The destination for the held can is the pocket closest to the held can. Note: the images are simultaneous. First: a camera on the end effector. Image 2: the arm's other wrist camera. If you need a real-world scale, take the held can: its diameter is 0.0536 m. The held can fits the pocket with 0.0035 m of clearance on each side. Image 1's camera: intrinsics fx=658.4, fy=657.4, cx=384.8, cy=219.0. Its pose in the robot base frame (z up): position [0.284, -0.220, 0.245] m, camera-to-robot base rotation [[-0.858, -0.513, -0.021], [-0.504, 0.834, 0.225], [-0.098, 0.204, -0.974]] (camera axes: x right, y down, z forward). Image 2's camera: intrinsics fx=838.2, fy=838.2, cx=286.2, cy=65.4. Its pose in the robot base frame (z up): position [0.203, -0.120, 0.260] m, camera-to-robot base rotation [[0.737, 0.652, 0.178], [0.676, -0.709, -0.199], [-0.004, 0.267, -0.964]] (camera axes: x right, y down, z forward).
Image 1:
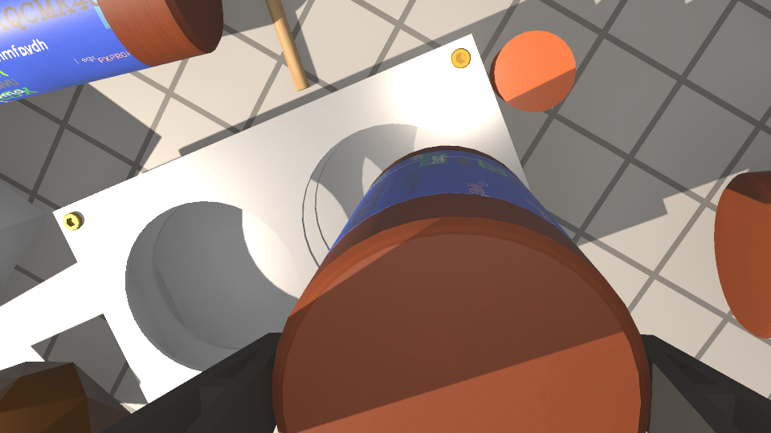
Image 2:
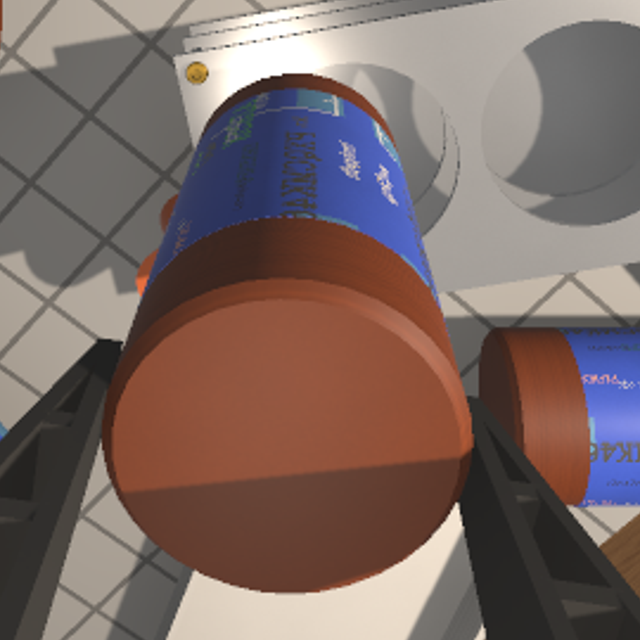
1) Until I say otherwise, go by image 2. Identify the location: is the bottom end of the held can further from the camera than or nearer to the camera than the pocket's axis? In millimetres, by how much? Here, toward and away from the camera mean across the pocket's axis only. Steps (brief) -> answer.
Image 2: leading end at (296, 168), pocket at (351, 166)
Image 1: leading end at (446, 234), pocket at (395, 219)
Let g be the gap along the axis, d the offset away from image 2's camera, and s the offset to the right in image 2
s ≈ -15.0 mm
In image 2 it looks -2.1 mm out along the axis: 0.39 g + 0.92 d + 0.08 s = -2.1
In image 1 it looks -1.4 mm out along the axis: 0.22 g - 0.75 d + 0.63 s = -1.4
Solving: g = 13.6 mm, d = -6.7 mm
Answer: Nearer, 6.7 mm
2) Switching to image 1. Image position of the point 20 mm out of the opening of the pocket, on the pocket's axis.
(389, 233)
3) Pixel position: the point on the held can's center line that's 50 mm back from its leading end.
(449, 285)
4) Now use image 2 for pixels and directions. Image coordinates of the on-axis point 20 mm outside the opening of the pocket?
(357, 196)
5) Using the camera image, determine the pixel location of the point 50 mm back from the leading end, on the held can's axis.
(293, 260)
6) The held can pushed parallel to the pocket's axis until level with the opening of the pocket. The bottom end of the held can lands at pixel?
(296, 149)
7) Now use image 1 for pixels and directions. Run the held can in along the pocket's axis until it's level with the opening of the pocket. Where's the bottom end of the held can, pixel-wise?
(446, 225)
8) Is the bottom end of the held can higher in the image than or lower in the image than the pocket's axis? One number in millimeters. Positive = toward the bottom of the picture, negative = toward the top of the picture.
1.6
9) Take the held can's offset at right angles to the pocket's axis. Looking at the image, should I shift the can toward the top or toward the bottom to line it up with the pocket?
Shift it toward the top of the image.
